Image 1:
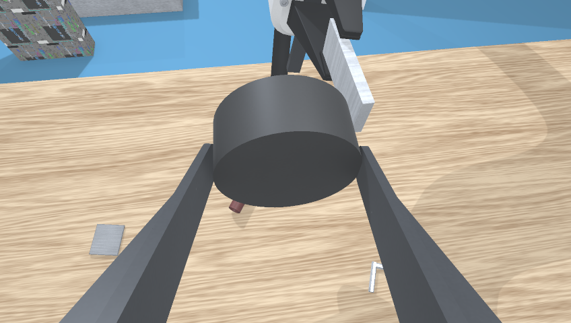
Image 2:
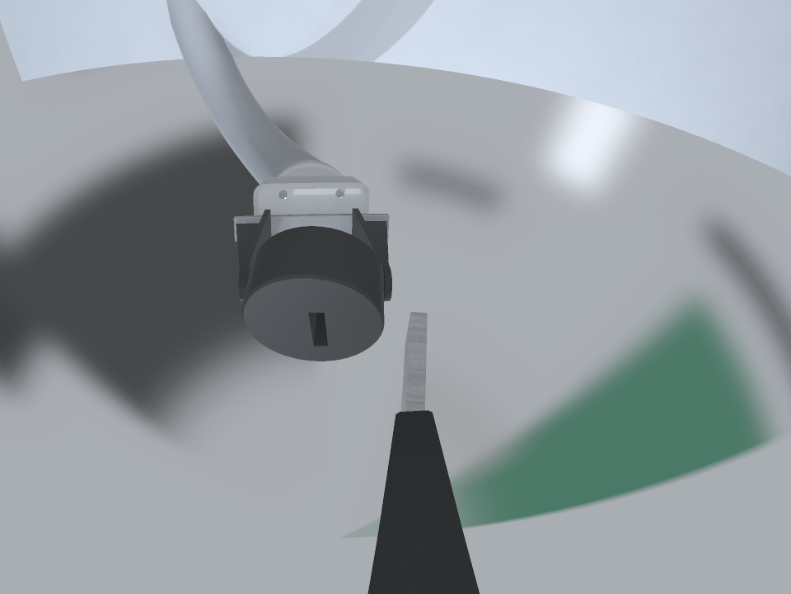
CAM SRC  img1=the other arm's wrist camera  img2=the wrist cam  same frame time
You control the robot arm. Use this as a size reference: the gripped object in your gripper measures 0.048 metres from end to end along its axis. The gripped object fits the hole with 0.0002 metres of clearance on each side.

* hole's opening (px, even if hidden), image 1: [287, 117]
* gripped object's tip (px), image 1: [362, 118]
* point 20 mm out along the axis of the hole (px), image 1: [281, 76]
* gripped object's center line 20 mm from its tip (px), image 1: [347, 80]
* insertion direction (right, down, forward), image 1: [0.11, 0.84, -0.52]
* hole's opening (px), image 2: [318, 330]
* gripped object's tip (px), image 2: [415, 329]
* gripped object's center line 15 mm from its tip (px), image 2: [413, 372]
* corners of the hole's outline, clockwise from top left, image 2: [308, 312], [324, 312], [328, 346], [313, 345]
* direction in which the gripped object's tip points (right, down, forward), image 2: [0.06, -0.78, 0.62]
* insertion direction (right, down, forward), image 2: [-0.03, -0.76, 0.65]
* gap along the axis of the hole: 6.2 mm
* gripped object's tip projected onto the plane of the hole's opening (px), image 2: [414, 313]
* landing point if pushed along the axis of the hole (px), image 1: [365, 131]

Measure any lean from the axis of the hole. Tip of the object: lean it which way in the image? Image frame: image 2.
Left

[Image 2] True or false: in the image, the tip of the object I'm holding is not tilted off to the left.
True

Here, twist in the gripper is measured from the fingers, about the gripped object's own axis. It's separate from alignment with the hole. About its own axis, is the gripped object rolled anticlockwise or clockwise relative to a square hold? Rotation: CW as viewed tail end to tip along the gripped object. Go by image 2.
clockwise

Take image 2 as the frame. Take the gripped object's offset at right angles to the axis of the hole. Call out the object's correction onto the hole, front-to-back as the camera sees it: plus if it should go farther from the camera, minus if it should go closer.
+9.9 mm

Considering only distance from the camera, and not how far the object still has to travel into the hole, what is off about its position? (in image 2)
It is too close to the camera

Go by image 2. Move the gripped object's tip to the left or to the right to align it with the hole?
left

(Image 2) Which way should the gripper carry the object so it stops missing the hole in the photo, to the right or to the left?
It should carry it to the left.

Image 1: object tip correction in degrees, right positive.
-4

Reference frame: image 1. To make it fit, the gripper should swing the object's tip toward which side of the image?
Left
